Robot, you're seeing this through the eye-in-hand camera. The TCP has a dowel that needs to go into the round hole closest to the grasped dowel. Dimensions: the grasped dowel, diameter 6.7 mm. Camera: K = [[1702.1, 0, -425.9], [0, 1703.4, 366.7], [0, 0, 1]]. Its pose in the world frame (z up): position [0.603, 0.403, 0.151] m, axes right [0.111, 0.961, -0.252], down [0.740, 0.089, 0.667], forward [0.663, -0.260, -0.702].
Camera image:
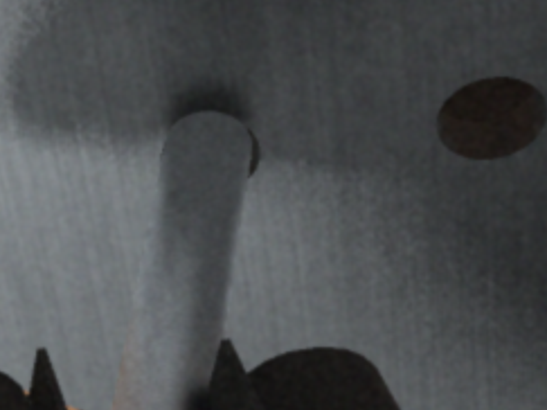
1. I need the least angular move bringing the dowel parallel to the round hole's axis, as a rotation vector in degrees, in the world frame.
[-6, 0, 0]

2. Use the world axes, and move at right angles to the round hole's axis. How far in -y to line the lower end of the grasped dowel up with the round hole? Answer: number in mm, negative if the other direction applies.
-0.4

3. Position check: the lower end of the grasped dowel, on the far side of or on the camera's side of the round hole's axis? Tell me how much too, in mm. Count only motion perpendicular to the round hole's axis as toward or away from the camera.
camera's side, 2.4 mm

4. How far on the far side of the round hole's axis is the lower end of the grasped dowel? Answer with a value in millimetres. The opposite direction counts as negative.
-2.4

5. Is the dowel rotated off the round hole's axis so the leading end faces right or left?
right

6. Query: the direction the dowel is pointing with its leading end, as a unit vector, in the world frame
[-0.01, 0.10, -0.99]

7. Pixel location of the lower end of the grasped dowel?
(208, 143)

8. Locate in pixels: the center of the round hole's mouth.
(210, 156)

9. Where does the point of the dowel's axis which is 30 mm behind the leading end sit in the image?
(166, 387)

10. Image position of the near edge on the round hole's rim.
(209, 117)

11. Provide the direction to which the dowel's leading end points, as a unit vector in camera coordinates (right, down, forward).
[0.35, -0.66, 0.67]

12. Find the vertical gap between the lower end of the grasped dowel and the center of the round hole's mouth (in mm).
1.6 mm

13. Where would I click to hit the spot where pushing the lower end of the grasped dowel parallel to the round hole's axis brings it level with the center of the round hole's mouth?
(208, 132)
